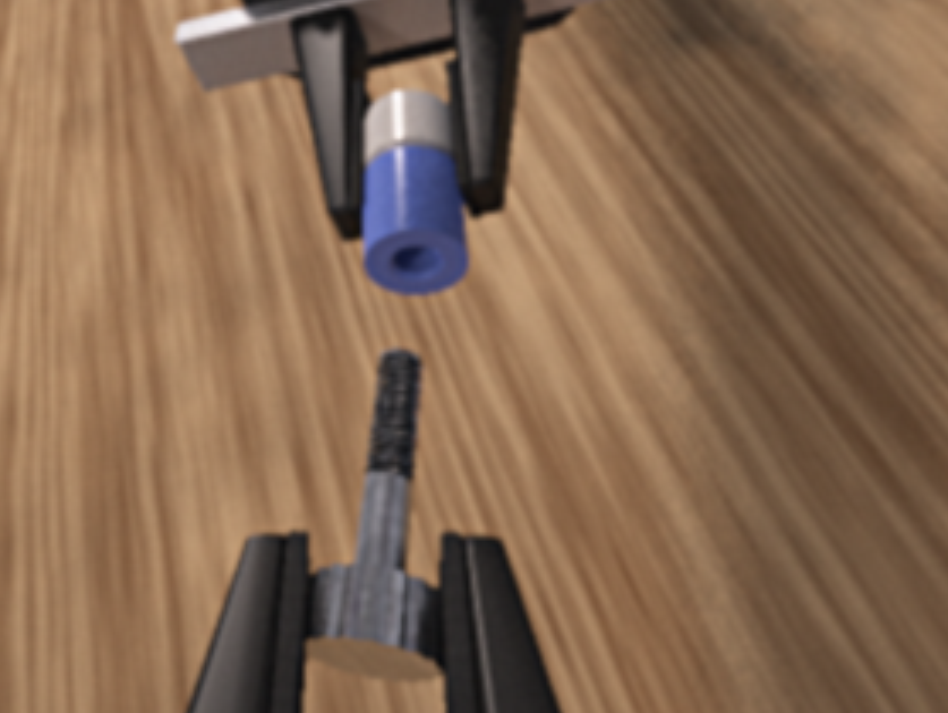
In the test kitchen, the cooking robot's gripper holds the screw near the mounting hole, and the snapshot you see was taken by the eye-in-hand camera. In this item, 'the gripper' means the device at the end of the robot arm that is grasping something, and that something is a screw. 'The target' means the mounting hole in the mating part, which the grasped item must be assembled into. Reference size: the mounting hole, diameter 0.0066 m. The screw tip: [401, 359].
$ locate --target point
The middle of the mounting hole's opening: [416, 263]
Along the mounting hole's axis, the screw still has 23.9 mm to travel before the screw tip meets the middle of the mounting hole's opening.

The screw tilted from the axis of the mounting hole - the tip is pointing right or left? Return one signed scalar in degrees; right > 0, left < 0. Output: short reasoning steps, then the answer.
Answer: Tip at [401, 359]
20 mm back along its center line: [377, 594]
If it were straight, that would be at [407, 590]
The difference has a component of 30.3 px left
At about 11.45 px/mm, that's 30.3 / 11.45 = 2.6 mm
Its tail end leans asin(2.6 / 20) = 7° that way, so its tip points right
Final answer: 7

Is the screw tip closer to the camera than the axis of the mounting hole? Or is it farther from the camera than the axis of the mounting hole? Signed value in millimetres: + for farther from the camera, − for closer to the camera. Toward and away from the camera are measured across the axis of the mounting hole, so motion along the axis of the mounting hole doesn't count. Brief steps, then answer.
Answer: Tip at [401, 359], mounting hole at [416, 263]
Gap along the axis ≈ 23.9 mm
Pushed straight in, it lands at [397, 177]
Its miss has a component of 86.2 px closer to the camera
Scale that way ≈ 4.74 px/mm
Offset = 86.2 / 4.74 = 18.2 mm
Final answer: -18.2

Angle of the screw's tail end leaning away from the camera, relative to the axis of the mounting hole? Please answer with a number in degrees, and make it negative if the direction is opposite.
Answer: 5
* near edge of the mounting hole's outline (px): [415, 248]
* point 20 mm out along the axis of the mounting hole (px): [422, 411]
